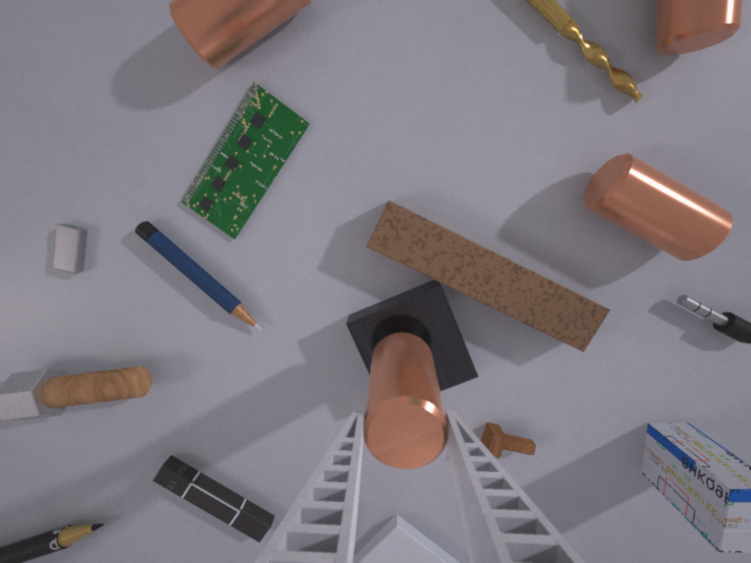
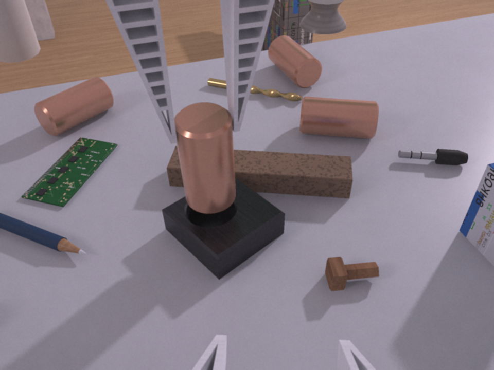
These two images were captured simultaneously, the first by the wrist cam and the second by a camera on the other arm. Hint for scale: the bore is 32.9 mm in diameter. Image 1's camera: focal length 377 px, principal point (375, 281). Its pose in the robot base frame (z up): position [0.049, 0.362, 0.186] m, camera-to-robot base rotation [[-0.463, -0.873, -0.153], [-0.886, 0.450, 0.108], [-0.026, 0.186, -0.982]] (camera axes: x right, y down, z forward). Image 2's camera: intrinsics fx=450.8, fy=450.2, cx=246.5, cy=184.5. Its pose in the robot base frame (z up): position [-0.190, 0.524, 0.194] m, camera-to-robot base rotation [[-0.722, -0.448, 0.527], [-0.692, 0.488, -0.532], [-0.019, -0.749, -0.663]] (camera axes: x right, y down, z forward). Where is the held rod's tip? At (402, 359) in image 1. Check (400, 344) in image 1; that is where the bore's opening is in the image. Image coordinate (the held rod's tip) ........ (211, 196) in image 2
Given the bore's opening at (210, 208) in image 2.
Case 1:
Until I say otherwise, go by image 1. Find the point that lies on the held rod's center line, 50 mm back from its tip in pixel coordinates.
(404, 415)
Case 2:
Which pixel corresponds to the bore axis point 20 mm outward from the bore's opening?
(402, 358)
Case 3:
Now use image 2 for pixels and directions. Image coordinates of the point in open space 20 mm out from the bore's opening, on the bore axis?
(208, 185)
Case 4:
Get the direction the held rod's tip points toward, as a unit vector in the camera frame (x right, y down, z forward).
[0.02, 0.70, 0.72]
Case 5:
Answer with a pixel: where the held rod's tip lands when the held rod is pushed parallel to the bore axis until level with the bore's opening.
(212, 211)
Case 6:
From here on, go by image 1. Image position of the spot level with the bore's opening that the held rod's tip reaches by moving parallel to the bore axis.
(401, 350)
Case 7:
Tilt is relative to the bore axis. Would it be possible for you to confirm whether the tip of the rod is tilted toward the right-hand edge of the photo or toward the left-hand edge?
It is tilted toward the right-hand edge.
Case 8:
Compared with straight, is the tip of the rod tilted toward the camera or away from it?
The tip is tilted 4° toward the camera.
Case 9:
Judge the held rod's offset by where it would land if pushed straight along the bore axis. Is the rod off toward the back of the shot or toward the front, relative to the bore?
Toward the back
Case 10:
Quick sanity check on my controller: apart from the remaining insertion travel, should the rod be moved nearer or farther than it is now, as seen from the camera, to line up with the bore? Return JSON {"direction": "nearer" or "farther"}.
{"direction": "nearer"}
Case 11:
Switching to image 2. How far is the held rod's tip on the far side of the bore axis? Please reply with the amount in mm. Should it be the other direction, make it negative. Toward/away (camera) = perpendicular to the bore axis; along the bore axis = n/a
-3.0
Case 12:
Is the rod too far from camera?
No
